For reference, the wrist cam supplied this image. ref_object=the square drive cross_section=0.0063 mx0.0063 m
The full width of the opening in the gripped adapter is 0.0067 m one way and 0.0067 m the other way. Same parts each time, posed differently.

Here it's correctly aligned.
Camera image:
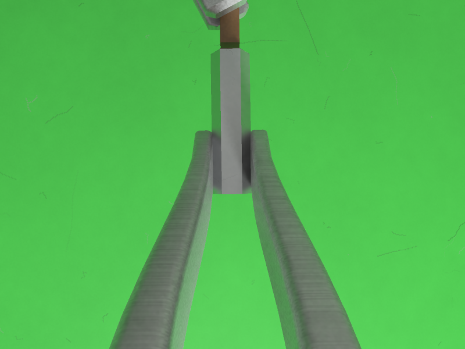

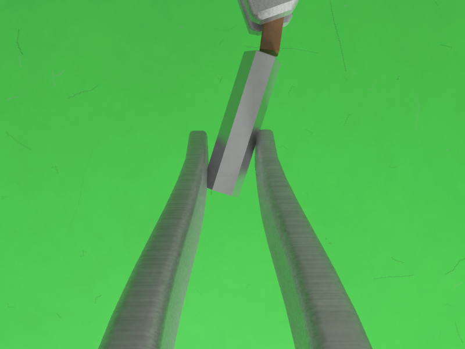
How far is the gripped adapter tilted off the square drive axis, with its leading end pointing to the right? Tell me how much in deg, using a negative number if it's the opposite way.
10

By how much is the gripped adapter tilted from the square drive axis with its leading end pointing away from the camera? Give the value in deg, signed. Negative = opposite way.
0

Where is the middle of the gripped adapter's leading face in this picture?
(262, 57)

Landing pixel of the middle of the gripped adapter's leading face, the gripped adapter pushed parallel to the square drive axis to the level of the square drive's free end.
(263, 51)

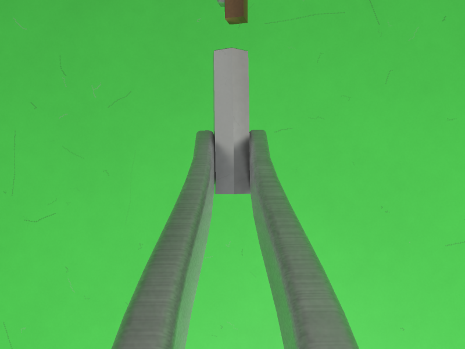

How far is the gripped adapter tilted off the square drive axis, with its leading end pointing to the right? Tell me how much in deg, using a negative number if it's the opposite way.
0

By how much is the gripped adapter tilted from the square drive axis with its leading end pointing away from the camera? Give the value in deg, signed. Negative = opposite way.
2

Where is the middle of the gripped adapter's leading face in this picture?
(230, 53)

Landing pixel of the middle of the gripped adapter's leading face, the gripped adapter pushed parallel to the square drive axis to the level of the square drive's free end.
(229, 21)

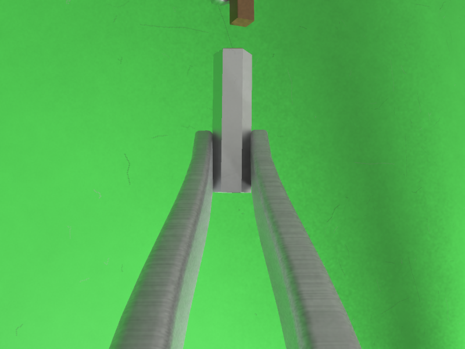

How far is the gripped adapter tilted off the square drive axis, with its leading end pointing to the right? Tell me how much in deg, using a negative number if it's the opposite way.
1

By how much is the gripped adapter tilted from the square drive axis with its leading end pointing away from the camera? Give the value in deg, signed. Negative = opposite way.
3

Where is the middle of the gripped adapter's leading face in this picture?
(232, 53)

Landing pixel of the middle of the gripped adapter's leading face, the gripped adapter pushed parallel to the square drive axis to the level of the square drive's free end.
(232, 23)

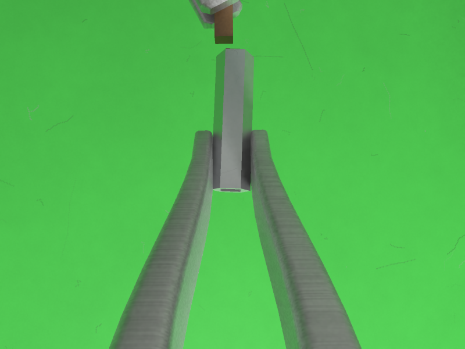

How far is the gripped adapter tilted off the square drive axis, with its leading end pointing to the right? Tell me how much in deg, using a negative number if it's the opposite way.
3

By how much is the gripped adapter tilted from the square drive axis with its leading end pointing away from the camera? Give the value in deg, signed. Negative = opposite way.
3

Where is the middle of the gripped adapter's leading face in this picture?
(235, 55)

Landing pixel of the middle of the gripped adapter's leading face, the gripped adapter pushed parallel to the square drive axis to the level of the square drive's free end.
(235, 38)

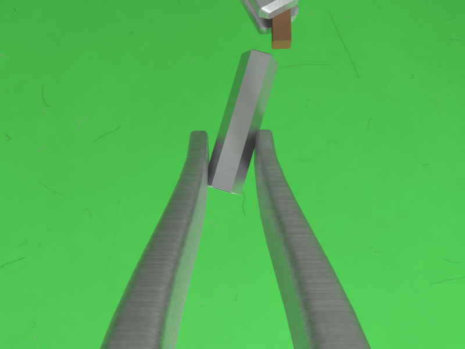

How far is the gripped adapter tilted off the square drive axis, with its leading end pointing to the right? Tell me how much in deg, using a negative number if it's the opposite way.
17

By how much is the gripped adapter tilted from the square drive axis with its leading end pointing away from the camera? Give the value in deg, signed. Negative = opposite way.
0

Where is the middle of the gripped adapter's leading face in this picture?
(260, 57)

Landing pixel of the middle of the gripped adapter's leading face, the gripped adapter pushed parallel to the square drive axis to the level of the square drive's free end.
(260, 45)

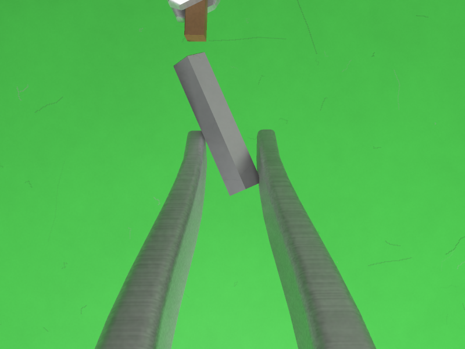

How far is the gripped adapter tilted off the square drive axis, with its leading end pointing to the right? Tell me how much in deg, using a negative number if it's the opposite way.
-25

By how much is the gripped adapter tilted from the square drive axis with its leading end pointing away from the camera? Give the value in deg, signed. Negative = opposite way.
5

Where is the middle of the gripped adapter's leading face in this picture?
(190, 61)

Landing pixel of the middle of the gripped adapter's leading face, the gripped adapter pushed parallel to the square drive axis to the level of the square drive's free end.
(190, 43)

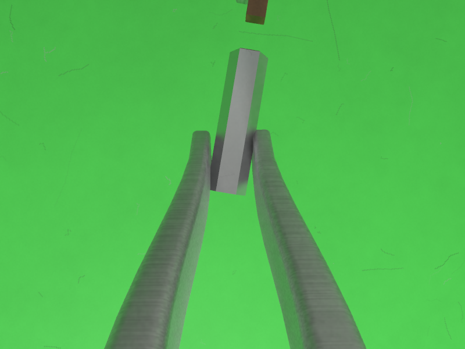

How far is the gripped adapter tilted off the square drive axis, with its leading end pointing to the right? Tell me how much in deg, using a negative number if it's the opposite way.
0

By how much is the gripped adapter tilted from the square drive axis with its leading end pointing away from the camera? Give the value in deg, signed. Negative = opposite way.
0

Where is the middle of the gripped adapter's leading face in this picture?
(249, 54)

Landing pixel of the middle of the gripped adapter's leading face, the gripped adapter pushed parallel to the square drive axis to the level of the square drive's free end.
(254, 21)
